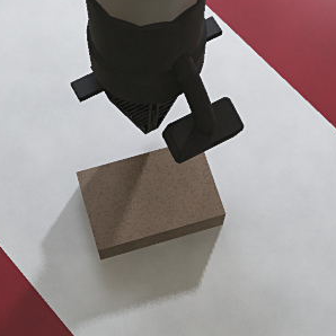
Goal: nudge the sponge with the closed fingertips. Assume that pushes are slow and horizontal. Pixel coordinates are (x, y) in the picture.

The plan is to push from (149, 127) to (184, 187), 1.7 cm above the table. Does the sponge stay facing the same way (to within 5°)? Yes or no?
No
